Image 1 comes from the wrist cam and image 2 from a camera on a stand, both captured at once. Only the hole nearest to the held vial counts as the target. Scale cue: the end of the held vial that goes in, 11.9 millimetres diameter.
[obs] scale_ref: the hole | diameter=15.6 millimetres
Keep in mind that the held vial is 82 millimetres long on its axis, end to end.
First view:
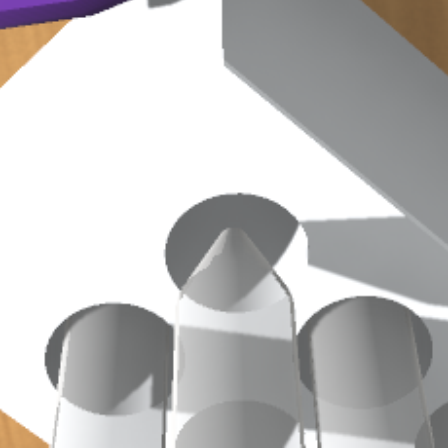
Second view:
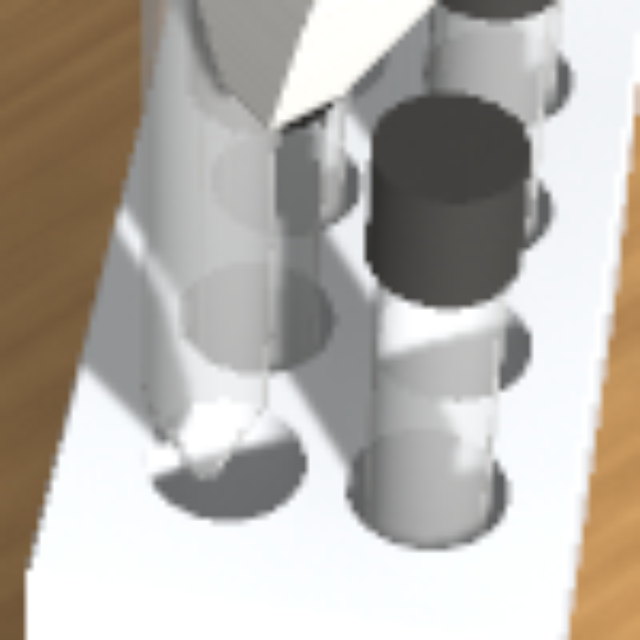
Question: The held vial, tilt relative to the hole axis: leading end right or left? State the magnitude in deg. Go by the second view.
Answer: 0 degrees
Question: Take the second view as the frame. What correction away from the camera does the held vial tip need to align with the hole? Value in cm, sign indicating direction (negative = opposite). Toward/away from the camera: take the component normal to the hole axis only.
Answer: 0.20
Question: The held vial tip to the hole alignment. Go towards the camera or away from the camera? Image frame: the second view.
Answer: Away
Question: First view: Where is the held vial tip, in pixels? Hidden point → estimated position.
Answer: (233, 239)
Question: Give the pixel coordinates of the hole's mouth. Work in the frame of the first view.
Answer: (236, 253)
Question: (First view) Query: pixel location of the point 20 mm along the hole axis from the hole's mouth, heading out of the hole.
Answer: (240, 397)
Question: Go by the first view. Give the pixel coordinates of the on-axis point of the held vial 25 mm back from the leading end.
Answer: (237, 425)
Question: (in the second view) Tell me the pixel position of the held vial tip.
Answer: (203, 467)
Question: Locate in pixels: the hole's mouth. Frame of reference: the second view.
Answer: (225, 460)
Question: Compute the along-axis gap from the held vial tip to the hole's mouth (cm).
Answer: 0.11 cm
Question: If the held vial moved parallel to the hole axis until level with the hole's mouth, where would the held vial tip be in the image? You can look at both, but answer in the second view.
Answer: (203, 475)
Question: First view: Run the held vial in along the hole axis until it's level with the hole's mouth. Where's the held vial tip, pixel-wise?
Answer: (233, 232)
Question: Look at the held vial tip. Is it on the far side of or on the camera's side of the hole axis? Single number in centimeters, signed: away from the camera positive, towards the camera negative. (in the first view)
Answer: -0.28
